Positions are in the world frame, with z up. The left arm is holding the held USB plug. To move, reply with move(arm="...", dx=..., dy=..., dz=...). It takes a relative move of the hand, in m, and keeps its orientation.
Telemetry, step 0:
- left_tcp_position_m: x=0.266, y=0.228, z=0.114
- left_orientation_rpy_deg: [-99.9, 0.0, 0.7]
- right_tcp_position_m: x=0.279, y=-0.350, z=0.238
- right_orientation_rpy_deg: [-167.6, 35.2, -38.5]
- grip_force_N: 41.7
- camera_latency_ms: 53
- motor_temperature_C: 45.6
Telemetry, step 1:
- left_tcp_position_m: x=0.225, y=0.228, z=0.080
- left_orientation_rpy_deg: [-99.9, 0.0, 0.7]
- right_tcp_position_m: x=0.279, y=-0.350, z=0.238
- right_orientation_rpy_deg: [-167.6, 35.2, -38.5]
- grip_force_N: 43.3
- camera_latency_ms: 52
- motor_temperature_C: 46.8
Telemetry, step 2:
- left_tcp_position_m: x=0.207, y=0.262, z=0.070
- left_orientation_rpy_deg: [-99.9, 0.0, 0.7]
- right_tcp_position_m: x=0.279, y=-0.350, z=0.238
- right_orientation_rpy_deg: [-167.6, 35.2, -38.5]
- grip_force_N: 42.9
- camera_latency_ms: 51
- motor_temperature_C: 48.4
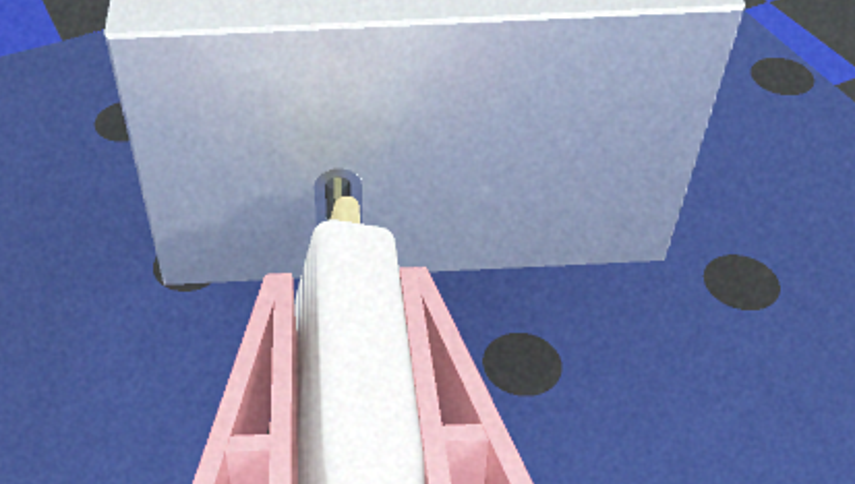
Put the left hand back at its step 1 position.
move(arm="left", dx=0.018, dy=-0.034, dz=0.010)
